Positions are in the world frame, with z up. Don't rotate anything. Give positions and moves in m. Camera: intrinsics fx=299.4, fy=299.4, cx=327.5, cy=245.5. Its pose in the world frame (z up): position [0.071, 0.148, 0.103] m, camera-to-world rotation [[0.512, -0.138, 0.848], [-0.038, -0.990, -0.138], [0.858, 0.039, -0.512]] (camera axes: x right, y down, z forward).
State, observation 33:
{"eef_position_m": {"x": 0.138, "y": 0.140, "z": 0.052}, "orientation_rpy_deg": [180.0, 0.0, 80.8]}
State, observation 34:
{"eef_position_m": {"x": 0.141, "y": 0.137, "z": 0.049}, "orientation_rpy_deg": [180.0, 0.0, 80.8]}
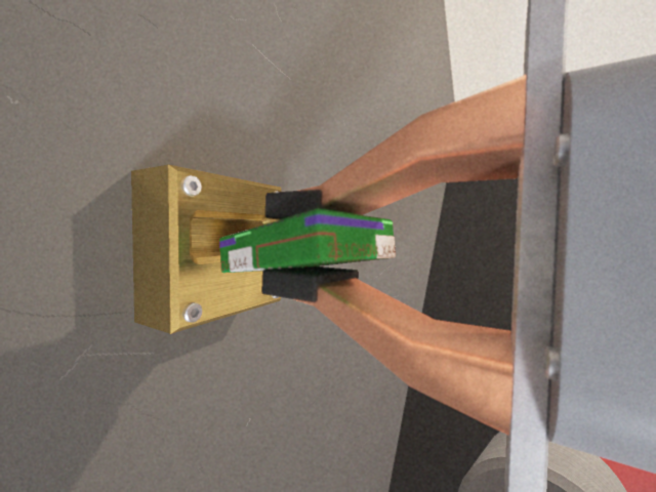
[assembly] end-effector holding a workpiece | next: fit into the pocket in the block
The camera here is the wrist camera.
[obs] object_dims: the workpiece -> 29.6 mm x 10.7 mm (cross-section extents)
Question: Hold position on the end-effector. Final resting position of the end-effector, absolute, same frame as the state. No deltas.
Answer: {"x": 0.141, "y": 0.137, "z": 0.049}
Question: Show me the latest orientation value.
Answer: [180.0, 0.0, 80.8]
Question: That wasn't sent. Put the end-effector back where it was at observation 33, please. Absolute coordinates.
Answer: {"x": 0.138, "y": 0.140, "z": 0.052}
